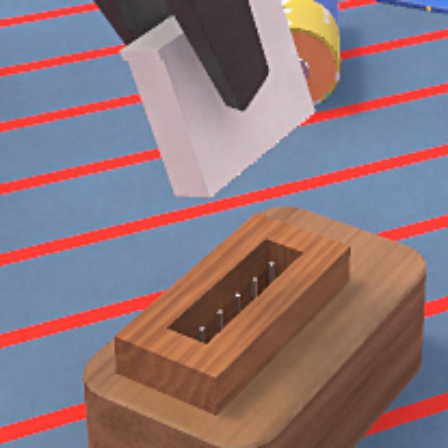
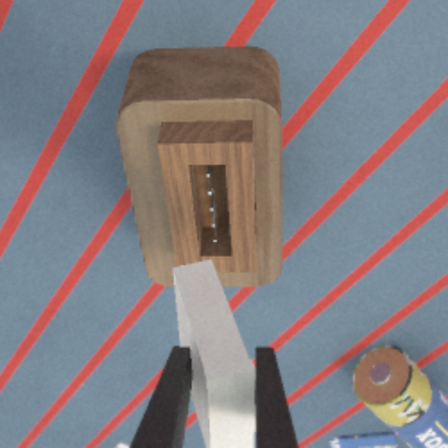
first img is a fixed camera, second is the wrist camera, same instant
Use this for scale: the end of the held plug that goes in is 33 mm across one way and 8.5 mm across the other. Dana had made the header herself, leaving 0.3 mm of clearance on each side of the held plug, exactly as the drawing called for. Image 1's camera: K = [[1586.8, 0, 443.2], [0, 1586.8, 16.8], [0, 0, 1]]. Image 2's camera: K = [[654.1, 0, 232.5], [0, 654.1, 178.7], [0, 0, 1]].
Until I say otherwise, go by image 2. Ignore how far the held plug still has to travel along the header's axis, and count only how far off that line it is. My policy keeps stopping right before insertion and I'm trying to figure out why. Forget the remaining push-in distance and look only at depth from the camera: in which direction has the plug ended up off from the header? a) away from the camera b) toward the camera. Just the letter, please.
a

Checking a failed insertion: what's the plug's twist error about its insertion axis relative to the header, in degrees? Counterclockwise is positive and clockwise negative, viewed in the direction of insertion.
-3°

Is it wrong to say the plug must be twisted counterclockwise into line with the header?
No

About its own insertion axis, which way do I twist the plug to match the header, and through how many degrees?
Counterclockwise, through 3 degrees.

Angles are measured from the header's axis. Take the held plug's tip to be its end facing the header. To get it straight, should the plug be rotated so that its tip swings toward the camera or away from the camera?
Toward the camera

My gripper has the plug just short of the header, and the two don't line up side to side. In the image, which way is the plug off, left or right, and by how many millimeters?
Left, 2.0 mm

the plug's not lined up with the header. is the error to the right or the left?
to the left

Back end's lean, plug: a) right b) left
a
